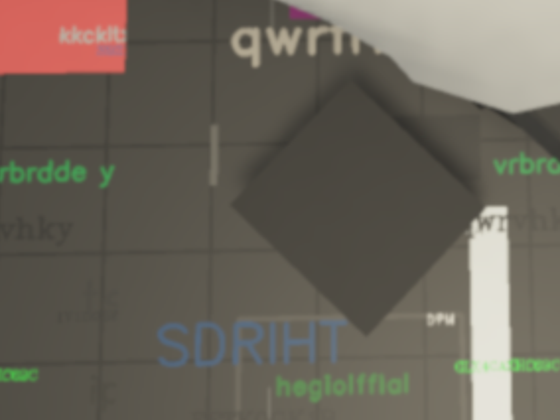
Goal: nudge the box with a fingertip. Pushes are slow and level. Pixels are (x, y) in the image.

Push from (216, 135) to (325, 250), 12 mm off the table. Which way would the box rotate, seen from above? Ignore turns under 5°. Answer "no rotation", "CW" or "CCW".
CCW
